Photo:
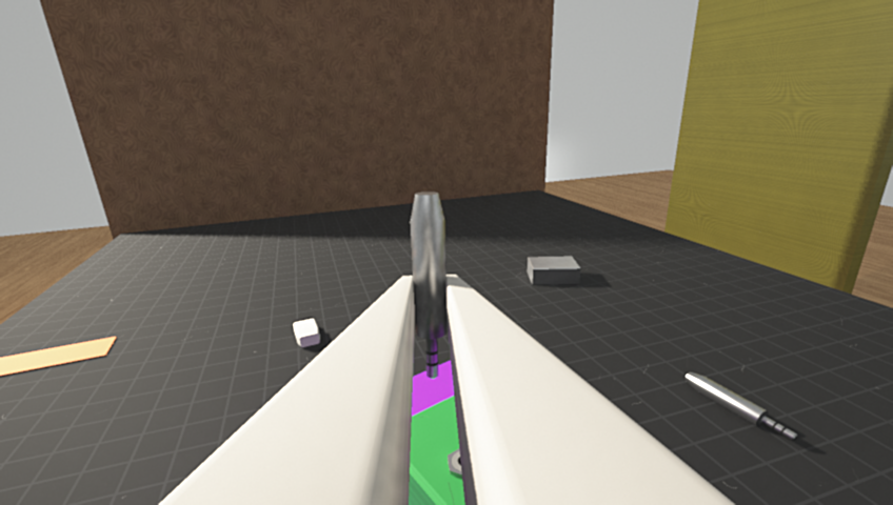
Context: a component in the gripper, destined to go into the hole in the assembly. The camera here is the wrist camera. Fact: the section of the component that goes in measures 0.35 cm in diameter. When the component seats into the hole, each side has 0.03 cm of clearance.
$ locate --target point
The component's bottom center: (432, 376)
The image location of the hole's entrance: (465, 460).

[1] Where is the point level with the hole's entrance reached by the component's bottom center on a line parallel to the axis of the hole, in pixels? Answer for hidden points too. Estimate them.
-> (434, 417)
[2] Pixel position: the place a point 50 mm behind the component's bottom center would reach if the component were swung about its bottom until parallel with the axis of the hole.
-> (424, 202)
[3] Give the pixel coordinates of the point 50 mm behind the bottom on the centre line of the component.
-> (427, 200)
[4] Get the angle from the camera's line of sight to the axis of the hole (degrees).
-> 45°
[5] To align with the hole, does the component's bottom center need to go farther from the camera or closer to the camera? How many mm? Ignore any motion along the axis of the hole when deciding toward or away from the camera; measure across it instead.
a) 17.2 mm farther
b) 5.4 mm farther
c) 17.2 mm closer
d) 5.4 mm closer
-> c
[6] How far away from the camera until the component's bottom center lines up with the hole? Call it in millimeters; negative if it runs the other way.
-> -17.2
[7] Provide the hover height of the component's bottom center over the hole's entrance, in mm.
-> 14.1 mm
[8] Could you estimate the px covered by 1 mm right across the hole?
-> 3.9
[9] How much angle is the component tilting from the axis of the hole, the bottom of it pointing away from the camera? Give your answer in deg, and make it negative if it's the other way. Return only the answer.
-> -3
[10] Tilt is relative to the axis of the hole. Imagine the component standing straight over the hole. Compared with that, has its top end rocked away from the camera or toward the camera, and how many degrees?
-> Away from the camera, 3 degrees.
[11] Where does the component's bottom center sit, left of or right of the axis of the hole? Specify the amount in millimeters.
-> left, 8.2 mm
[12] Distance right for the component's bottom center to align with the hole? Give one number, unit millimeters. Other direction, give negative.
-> 8.2
